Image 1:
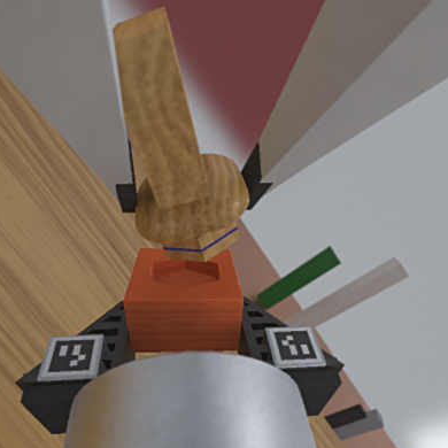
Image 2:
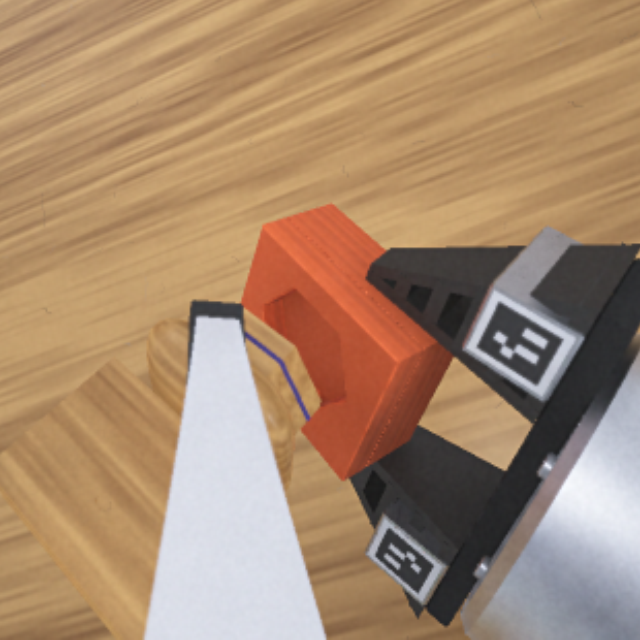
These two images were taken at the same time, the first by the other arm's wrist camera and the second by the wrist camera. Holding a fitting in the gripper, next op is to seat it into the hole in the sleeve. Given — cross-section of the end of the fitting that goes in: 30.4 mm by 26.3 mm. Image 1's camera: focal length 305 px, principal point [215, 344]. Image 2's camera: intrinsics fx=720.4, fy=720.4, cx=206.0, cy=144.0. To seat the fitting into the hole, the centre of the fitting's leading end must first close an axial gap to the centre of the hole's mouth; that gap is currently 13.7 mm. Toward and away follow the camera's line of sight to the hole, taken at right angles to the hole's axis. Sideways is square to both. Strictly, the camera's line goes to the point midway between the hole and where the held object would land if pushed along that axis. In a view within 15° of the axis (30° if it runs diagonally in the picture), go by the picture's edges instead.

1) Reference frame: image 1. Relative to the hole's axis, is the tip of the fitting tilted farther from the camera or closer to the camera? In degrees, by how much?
13° farther

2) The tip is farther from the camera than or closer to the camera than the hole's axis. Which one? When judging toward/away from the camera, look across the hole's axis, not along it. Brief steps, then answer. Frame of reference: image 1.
Image 1: tip at [201, 238], hole at [184, 270]
Image 2: tip at [267, 358], hole at [300, 350]
Let g be the gap along the axis, d the offset away from image 1's camera, and s the offset to the right in image 1
s ≈ 6.6 mm
In image 1 it looks 11.4 mm out along the axis: 0.9 g + 0.43 d - 0.01 s = 11.4
In image 2 it looks -1.4 mm across the axis (down is positive): -0.88 d - 0.48 s = -1.4
Solving: g = 13.7 mm, d = -2.0 mm
Answer: Closer

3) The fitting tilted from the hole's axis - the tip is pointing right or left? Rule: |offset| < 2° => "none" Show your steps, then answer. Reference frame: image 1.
Tip at [201, 238]
50 mm back along its center line: [148, 61]
If it were straight, that would be at [203, 51]
The difference has a component of 54.0 px left
At about 3.96 px/mm, that's 54.0 / 3.96 = 13.6 mm
Its rear end leans asin(13.6 / 50) = 16° that way, so its tip points right
Answer: Right

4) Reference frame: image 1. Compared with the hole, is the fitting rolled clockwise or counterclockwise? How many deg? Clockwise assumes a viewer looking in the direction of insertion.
2° counterclockwise

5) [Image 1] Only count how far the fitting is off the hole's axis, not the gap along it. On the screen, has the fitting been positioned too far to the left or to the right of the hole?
It has been positioned too far to the right.

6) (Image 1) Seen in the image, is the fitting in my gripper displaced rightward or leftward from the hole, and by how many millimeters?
Rightward, 6.6 mm
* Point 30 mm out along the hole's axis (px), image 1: [182, 188]
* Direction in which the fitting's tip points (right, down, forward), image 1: [0.22, 0.59, 0.77]
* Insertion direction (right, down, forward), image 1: [-0.04, 0.78, 0.63]
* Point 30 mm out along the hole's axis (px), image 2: [196, 398]
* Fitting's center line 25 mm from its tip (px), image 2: [186, 440]
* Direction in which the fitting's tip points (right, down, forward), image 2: [0.70, -0.51, 0.51]
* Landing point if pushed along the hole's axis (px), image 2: [313, 338]
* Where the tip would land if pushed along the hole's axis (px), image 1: [201, 272]

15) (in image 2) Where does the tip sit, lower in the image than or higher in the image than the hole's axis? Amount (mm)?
1.4 mm higher
